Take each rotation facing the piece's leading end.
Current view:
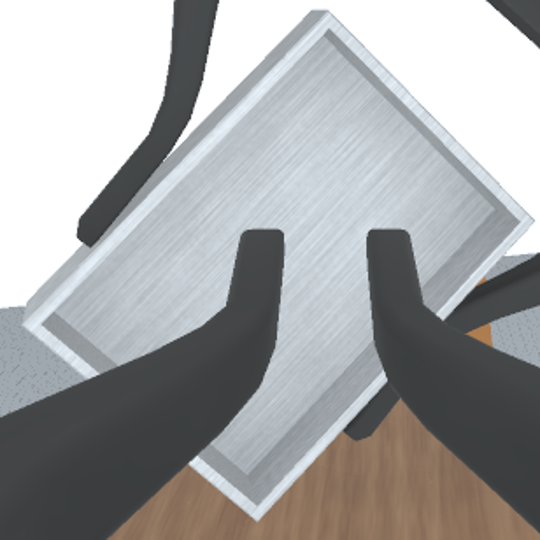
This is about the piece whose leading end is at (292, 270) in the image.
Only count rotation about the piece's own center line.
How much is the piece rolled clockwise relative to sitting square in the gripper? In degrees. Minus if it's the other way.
+5
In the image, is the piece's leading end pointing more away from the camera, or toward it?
Toward
